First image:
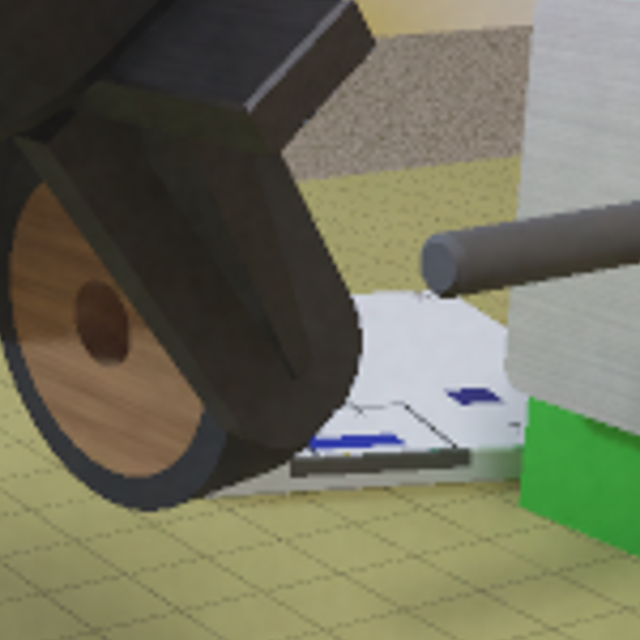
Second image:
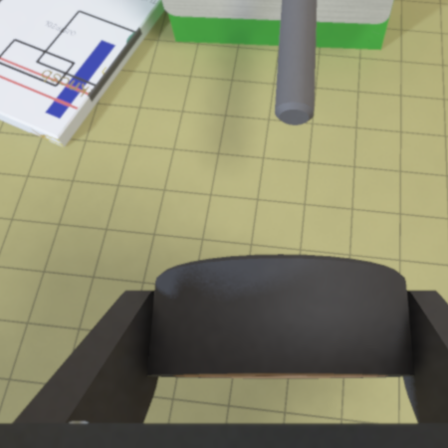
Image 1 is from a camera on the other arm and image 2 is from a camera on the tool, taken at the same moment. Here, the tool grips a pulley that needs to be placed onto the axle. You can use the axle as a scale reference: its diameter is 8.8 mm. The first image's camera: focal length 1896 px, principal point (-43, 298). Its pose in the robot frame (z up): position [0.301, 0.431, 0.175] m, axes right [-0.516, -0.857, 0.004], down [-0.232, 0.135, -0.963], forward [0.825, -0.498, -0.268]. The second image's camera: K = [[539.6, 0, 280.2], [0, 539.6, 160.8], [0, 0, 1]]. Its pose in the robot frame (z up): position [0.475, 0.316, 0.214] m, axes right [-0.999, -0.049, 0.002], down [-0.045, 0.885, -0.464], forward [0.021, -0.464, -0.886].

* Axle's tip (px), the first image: (437, 267)
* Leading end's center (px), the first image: (209, 292)
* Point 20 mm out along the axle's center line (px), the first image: (321, 287)
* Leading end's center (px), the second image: (280, 281)
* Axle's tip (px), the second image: (294, 117)
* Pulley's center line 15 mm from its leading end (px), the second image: (280, 366)
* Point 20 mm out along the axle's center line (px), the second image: (290, 200)
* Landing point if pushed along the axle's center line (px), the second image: (289, 113)
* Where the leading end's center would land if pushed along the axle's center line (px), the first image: (431, 254)
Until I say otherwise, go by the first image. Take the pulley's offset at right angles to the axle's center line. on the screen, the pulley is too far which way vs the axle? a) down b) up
b
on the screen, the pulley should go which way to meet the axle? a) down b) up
a
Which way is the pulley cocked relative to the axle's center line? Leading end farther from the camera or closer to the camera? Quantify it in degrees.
Farther, 1.1°
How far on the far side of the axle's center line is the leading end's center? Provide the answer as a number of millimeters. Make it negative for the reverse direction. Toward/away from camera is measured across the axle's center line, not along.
1
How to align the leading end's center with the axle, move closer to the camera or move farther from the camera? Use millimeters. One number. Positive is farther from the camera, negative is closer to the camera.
-1
